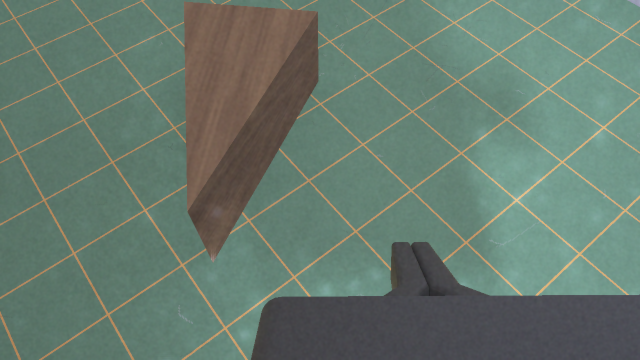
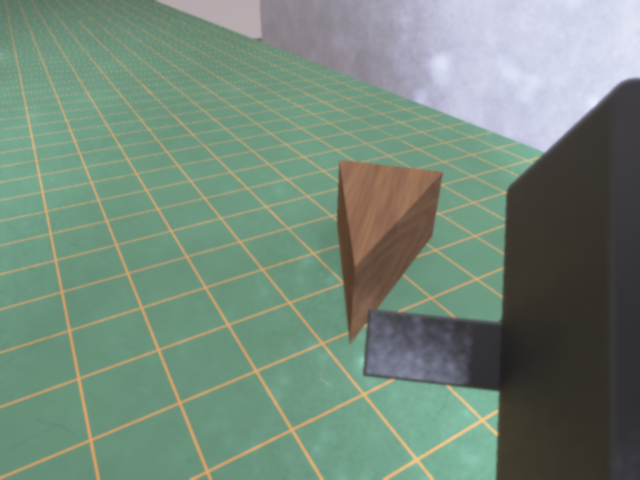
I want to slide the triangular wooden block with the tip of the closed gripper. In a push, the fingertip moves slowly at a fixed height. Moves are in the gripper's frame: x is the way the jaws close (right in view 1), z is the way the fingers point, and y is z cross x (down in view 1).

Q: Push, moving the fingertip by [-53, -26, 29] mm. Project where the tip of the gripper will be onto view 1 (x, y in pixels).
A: [226, 146]

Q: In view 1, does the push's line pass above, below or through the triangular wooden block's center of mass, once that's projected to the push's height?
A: Below it

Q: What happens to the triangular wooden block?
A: It slides, and turns clockwise by about 25° (seen from above).
